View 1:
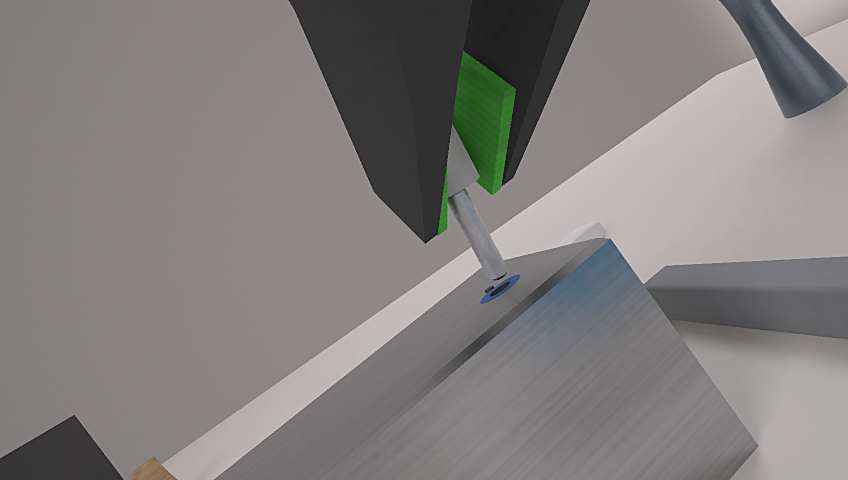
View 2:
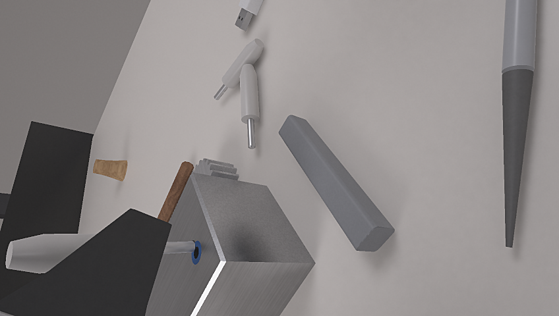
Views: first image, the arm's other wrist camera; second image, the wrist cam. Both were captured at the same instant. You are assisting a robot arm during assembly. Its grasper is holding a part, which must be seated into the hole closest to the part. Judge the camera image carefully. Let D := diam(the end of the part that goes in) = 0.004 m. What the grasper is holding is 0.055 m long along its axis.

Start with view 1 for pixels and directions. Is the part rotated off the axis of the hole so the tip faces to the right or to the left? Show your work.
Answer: Tip at (499, 276)
10 mm back along its center line: (474, 229)
If it were straight, that would be at (467, 232)
The difference has a component of 7.1 px to the right
At about 5.57 px/mm, that's 7.1 / 5.57 = 1.3 mm
Its tail end leans asin(1.3 / 10) = 7° that way, so its tip points to the left
Answer: Left

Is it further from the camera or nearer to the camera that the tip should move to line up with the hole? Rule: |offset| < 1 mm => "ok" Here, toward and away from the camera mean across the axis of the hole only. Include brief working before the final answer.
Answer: View 1: tip at (499, 276), hole at (500, 289)
View 2: tip at (193, 246), hole at (196, 252)
Let g be the gap along the axis, d the offset away from view 1's camera, and s the offset to the right in view 1
s ≈ 1.3 mm
In view 1 it looks 1.9 mm out along the axis: 0.98 g + 0.2 d = 1.9
In view 2 it looks -2.1 mm across the axis (down is positive): -0.9 d - 0.43 s = -2.1
Solving: g = 1.6 mm, d = 1.7 mm
Answer: Nearer

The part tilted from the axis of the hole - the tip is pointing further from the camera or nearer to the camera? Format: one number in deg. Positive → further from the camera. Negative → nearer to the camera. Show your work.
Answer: If it were straight, the part would be seen about 80° from end-on
It's seen about 71° from end-on
Its tail end leans 80 - 71 = 9° nearer to the camera, so its tip points further from the camera
Answer: 9

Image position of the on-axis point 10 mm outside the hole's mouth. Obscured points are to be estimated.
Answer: (467, 244)

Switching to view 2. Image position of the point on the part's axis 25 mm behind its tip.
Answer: (126, 249)

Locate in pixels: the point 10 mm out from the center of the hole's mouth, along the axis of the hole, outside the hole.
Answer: (170, 251)

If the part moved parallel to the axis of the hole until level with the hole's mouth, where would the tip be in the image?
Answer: (197, 246)

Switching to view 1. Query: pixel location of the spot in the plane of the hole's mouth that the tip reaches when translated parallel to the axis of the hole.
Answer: (504, 283)

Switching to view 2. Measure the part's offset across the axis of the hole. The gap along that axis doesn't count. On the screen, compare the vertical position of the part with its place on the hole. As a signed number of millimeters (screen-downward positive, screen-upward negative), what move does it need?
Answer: +2.1 mm

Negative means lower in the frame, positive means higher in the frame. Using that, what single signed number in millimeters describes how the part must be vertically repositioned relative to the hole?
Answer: -2.1 mm
